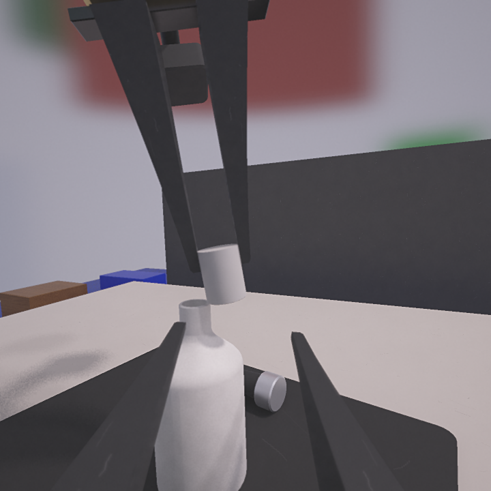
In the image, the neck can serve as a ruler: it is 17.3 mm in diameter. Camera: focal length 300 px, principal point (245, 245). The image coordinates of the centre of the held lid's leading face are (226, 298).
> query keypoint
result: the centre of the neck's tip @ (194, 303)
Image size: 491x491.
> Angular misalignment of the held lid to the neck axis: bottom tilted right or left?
right

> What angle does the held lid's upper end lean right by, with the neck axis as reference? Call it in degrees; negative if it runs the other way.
-8

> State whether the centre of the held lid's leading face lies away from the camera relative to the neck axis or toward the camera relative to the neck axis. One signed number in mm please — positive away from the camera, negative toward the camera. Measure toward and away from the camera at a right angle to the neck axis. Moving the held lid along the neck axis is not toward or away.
-4
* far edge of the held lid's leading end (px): (225, 293)
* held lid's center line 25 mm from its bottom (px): (218, 253)
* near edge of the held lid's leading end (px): (228, 303)
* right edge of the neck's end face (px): (210, 302)
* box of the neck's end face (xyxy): [178, 298, 210, 307]
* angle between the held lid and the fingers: 0°
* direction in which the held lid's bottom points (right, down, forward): [0.17, 0.98, 0.12]
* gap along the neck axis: 3 mm
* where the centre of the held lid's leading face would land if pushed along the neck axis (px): (227, 303)
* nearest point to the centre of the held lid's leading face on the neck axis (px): (194, 298)
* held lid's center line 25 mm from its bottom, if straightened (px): (225, 252)
